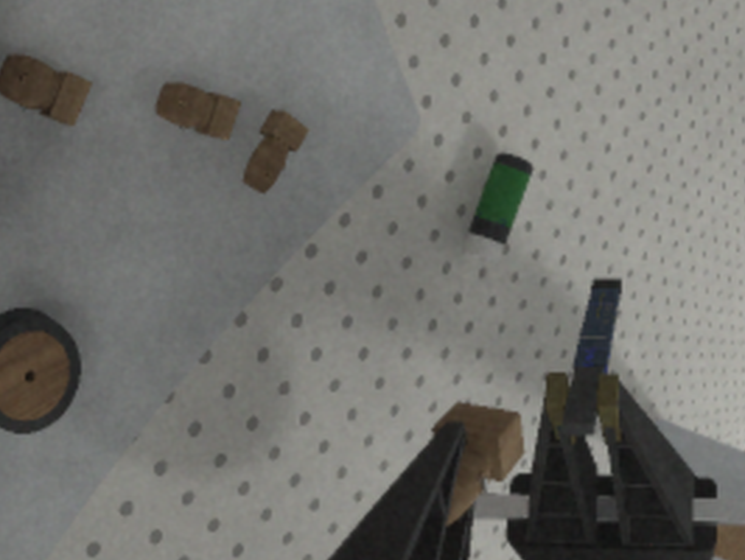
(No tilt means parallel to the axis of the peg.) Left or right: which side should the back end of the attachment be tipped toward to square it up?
Right

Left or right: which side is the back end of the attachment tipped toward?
Left

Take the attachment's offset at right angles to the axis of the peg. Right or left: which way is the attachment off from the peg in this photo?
It's off to the left.

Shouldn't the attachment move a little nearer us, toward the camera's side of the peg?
No
